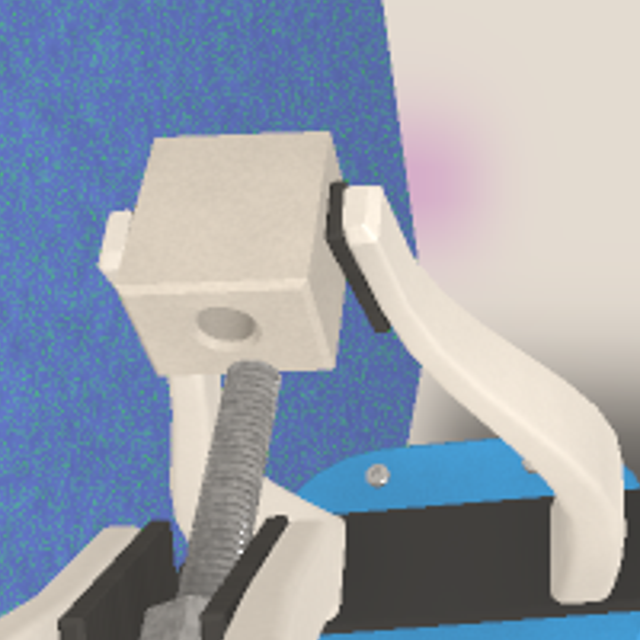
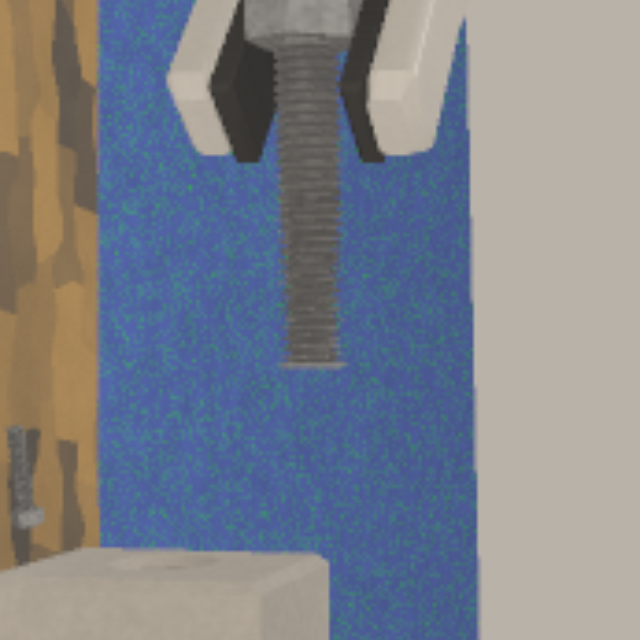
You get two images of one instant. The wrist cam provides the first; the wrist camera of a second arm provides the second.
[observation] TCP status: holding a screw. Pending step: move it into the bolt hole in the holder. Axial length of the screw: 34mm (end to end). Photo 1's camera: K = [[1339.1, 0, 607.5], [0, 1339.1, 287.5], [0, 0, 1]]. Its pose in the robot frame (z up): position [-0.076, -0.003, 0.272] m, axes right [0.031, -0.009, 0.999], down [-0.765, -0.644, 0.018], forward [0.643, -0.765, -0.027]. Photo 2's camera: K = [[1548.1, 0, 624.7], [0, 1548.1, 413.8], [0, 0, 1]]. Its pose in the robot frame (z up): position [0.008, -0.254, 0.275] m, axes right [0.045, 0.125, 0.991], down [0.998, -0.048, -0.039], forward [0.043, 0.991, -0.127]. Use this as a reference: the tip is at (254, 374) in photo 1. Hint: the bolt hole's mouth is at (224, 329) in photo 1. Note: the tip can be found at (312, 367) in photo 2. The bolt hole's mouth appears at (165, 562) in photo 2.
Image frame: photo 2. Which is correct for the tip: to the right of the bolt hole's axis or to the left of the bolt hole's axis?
Right

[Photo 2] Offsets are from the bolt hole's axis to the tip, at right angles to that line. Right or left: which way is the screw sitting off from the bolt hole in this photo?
right

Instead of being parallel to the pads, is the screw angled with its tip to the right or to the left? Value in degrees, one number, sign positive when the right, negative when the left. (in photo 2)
1

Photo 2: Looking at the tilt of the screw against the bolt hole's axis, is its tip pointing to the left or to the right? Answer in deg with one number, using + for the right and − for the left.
1

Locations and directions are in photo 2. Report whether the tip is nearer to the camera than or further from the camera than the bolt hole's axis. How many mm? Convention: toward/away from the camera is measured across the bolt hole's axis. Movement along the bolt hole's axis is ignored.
8.4 mm further
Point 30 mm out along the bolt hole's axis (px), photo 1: (181, 547)
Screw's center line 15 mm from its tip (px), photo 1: (230, 494)
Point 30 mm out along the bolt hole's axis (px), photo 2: (164, 199)
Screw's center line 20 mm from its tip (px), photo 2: (308, 142)
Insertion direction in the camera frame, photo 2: [-0.01, 1.00, 0.05]
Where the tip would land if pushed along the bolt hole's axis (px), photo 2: (312, 545)
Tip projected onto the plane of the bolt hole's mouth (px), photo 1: (274, 262)

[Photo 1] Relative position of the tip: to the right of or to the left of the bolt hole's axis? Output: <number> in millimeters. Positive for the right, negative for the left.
4.1

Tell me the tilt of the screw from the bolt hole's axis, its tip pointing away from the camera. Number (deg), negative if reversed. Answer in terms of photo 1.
0
